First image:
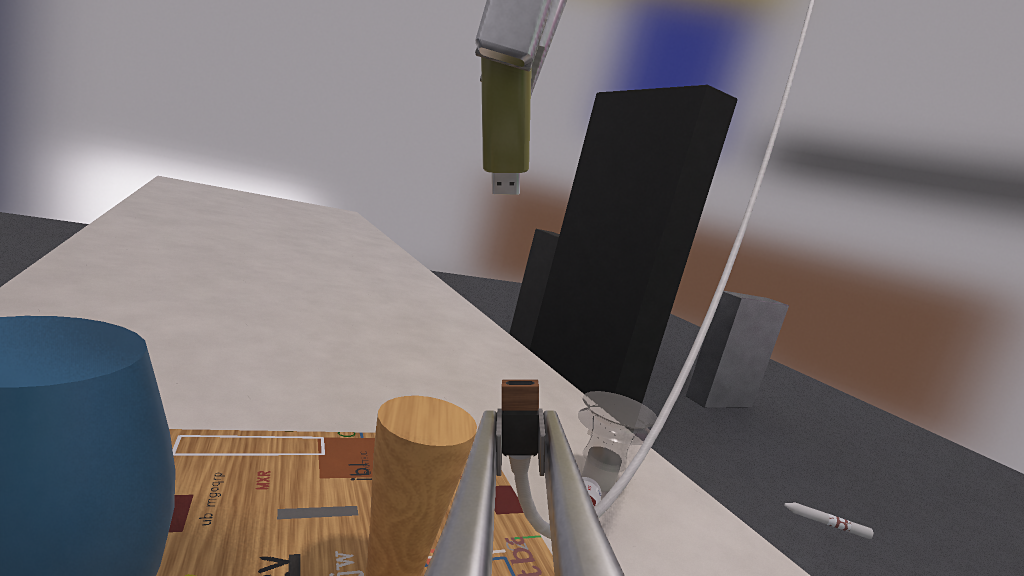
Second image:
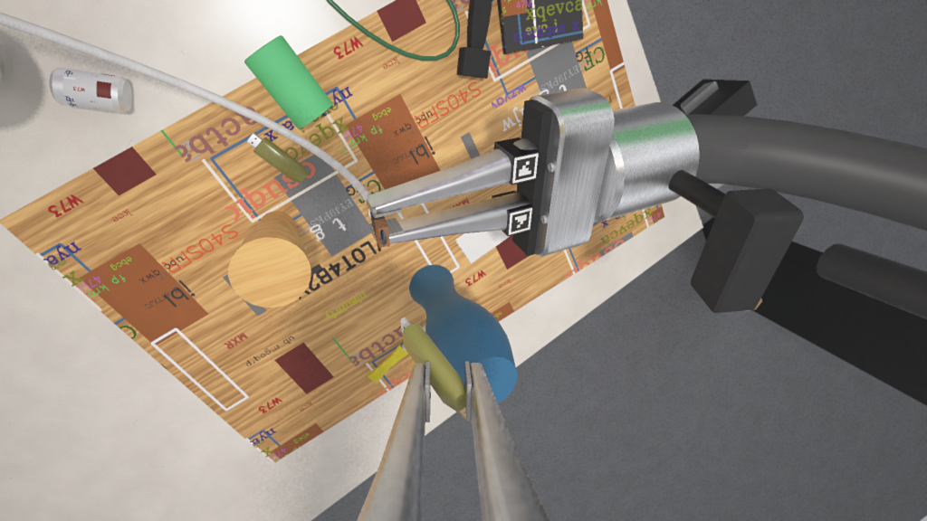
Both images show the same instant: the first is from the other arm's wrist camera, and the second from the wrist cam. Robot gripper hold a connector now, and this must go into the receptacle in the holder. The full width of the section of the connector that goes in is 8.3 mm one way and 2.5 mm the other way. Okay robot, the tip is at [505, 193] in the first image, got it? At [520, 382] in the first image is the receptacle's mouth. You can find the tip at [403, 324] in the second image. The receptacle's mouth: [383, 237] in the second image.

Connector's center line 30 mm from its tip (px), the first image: [506, 85]
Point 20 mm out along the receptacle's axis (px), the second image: [391, 260]
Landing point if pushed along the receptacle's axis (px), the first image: [506, 379]
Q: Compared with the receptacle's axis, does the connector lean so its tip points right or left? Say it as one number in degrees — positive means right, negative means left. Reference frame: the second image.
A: -14
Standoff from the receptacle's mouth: 58.3 mm
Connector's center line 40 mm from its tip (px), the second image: [455, 394]
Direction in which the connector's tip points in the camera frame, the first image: [-0.01, 0.90, 0.43]
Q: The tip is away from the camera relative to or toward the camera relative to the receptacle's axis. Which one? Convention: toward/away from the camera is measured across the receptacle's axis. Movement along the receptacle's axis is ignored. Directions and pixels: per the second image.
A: Away
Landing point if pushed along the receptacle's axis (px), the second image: [379, 245]
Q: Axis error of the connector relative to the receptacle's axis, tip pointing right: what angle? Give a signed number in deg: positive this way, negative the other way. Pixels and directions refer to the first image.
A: -1
